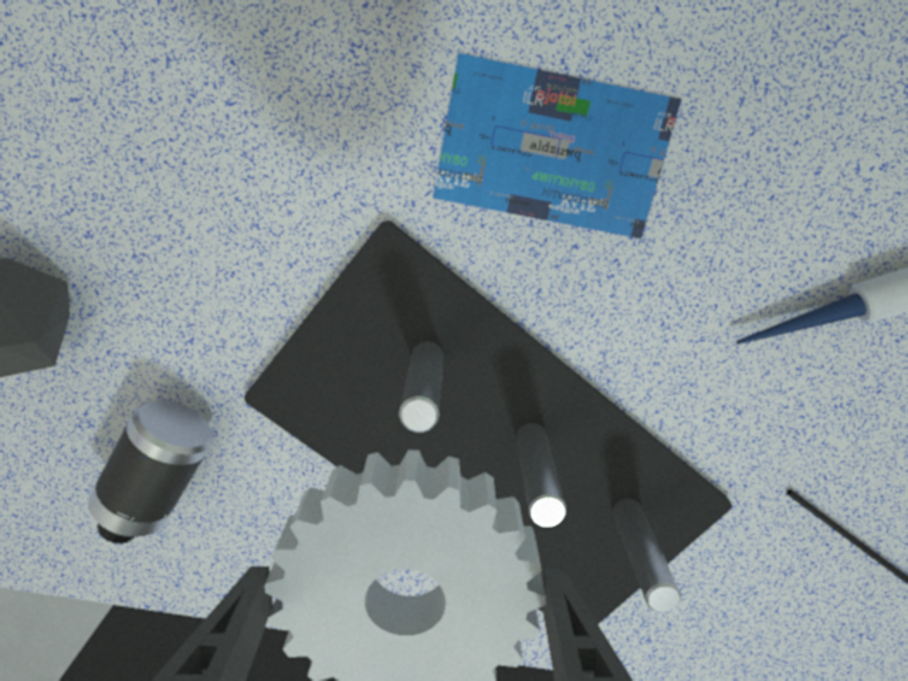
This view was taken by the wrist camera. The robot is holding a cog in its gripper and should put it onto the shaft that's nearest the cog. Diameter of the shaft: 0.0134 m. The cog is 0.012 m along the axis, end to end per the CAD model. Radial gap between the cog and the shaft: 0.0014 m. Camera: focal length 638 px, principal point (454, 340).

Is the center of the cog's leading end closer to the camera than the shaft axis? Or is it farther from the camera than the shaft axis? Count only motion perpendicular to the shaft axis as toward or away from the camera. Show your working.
Leading end at (409, 565), shaft at (418, 415)
Gap along the axis ≈ 81.4 mm
Pushed straight on, it lands at (428, 405)
Its miss has a component of 11.6 px closer to the camera
Scale that way ≈ 2.69 px/mm
Offset = 11.6 / 2.69 = 4.3 mm
Answer: closer

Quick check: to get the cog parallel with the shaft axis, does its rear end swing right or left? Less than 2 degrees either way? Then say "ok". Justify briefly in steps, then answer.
Leading end at (409, 565)
10 mm back along its center line: (405, 597)
If it were straight, that would be at (405, 597)
The difference has a component of 0.4 px right
At about 4.97 px/mm, that's 0.4 / 4.97 = 0.1 mm
Its rear end leans asin(0.1 / 10) = 1° that way, so its leading end points left
Answer: ok
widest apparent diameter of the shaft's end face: 34 px
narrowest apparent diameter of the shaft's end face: 30 px
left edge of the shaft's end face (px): (402, 413)
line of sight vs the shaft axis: 26 degrees
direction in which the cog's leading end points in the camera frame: [0.00, -0.32, 0.95]
